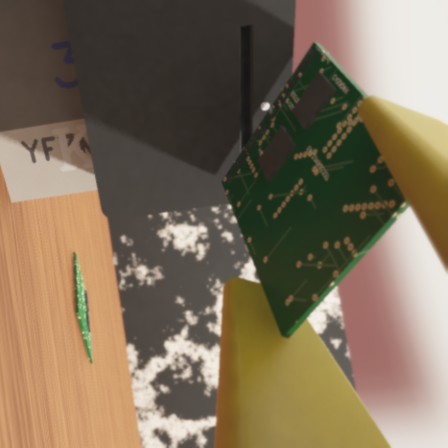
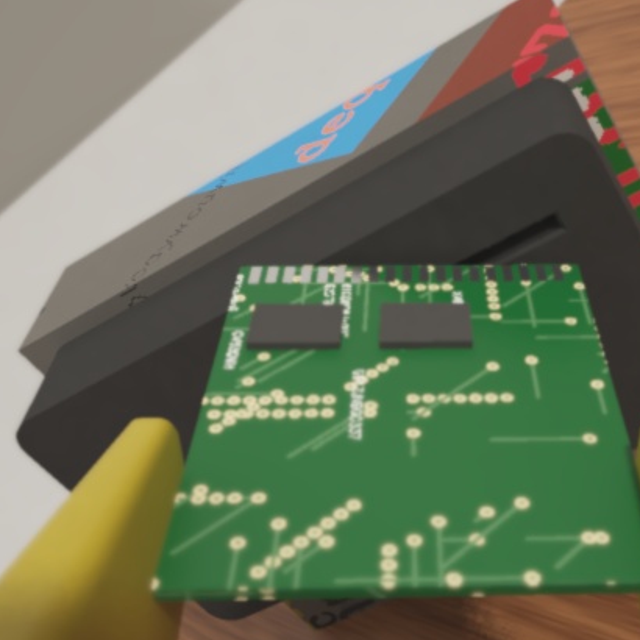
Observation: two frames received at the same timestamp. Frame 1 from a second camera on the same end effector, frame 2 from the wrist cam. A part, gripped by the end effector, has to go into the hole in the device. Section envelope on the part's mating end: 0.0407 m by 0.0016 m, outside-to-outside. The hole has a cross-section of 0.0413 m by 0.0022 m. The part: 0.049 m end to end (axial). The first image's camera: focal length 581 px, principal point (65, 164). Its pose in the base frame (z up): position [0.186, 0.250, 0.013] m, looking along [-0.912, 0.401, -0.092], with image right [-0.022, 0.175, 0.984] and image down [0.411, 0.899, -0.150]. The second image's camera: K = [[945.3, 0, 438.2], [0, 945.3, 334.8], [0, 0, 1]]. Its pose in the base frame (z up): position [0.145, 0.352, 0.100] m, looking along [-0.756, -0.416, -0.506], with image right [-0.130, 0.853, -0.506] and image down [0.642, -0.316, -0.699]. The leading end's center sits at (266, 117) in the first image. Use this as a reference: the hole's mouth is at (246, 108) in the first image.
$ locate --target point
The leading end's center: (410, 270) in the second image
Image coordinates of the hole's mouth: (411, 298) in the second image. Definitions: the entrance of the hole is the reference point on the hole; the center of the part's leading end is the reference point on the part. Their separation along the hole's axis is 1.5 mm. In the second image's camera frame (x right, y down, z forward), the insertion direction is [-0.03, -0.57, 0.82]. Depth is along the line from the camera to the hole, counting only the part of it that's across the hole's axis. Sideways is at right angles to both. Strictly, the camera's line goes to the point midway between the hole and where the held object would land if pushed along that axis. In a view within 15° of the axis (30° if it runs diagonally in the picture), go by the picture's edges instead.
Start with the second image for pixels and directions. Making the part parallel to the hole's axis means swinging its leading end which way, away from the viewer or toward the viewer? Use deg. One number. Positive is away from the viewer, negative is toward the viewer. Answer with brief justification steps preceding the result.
Leading end at (410, 270)
30 mm back along its center line: (411, 432)
If it were straight, that would be at (411, 432)
The difference has a component of 0.0 px away from the viewer
At about 7.97 px/mm, that's 0.0 / 7.97 = 0.0 mm
Its back end leans asin(0.0 / 30) = 0° that way
=> 0
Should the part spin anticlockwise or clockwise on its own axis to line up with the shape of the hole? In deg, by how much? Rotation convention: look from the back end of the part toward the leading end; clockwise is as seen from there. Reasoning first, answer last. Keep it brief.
Across its leading end, its midline runs from (242, 271) to (575, 269)
Matched to the hole, that would run from (274, 341) to (559, 192)
So it's rolled about 31° clockwise
=> anticlockwise, 31°
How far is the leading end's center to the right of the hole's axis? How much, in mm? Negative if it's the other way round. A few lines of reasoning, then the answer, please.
Leading end at (410, 270), hole at (411, 298)
Gap along the axis ≈ 1.5 mm
Pushed straight in, it lands at (410, 264)
Its miss has a component of 1.1 px to the left
Scale that way ≈ 8.05 px/mm
Offset = 1.1 / 8.05 = 0.1 mm
=> -0.1
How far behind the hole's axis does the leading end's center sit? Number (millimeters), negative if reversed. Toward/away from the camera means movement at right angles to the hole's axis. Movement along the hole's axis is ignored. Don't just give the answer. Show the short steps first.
The second image: leading end at (410, 270), hole at (411, 298)
The first image: leading end at (266, 117), hole at (246, 108)
Let g be the gap along the axis, d the offset away from the second image's camera, and s the offset to the right in the second image
s ≈ -0.1 mm
In the second image it looks -3.4 mm out along the axis: 0.54 g + 0.84 d = -3.4
In the first image it looks 4.2 mm out along the axis: 0.56 g - 0.67 d + 0.49 s = 4.2
Solving: g = 1.6 mm, d = -5.0 mm
=> -5.0
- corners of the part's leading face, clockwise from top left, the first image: (313, 41), (319, 44), (226, 182), (221, 180)
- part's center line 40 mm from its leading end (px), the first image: (331, 228)
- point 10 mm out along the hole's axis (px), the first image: (258, 130)
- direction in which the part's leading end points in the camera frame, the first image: [-0.01, -0.57, 0.82]
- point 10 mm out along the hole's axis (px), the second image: (411, 344)
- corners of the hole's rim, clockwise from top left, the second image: (272, 361), (554, 216), (562, 229), (282, 373)
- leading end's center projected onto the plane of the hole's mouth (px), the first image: (264, 114)
